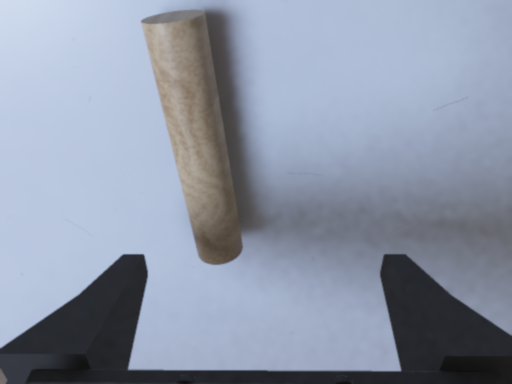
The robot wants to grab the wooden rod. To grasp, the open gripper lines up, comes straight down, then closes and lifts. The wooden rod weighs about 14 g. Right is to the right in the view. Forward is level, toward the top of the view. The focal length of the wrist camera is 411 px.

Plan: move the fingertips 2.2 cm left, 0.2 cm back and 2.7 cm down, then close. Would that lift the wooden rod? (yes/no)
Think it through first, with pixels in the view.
Open fingertips: (108, 221) and (309, 220)
Their height above the table: 0.4 cm
Way in: clear.
The fingers overlap it by 1.5 cm from their tips.
Width at the pads: 1.8 cm
Once gripped, the pads press on it head-on.
Weight: about 14 g
Center of mass: (200, 152), 3.4 cm horizontally from the middle of where it's gripped
The pads can hold that.
Answer: yes

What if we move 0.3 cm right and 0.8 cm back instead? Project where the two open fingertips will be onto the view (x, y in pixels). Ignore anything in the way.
(158, 279) and (387, 279)
